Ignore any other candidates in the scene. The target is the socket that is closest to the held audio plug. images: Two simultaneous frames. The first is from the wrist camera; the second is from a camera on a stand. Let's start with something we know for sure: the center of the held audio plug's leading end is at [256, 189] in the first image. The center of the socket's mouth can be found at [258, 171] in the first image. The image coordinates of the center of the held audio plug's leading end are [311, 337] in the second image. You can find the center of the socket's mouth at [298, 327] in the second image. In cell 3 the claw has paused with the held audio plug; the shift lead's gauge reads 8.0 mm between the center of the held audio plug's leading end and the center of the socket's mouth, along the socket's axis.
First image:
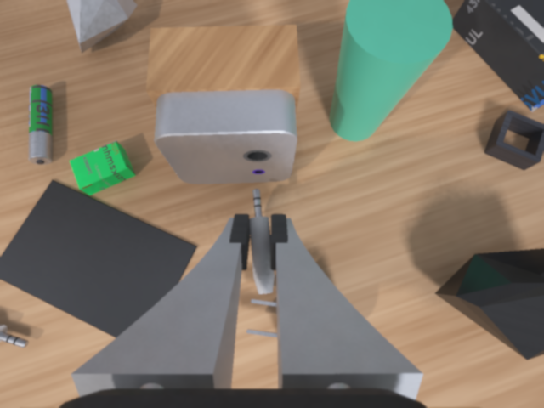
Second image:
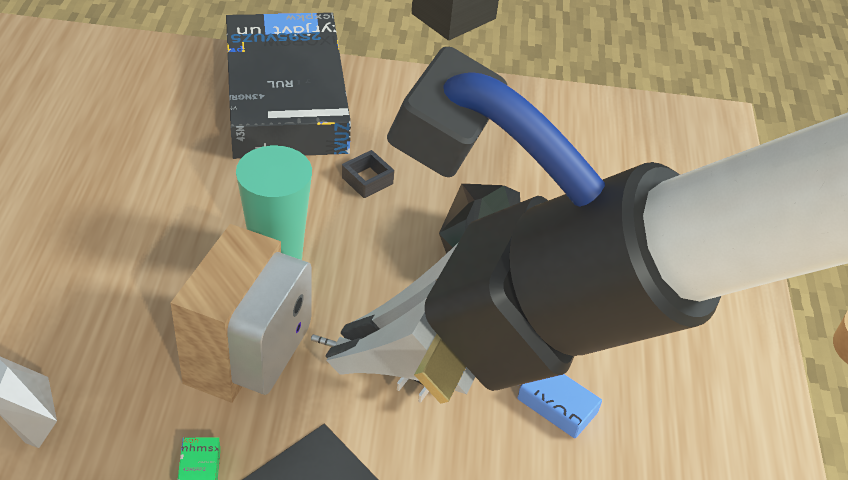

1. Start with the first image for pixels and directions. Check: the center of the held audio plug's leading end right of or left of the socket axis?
Left
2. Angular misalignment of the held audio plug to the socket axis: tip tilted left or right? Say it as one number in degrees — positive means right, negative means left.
-4
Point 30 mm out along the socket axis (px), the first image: [260, 235]
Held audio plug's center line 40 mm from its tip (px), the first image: [264, 277]
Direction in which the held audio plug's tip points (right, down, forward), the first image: [-0.10, -0.96, 0.27]
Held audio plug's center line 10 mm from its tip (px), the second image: [330, 343]
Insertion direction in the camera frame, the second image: [-0.93, -0.31, 0.20]
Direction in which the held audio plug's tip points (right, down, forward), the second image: [-0.95, -0.28, 0.15]
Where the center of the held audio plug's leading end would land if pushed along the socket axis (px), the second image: [297, 331]
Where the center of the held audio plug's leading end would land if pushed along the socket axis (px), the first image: [255, 173]
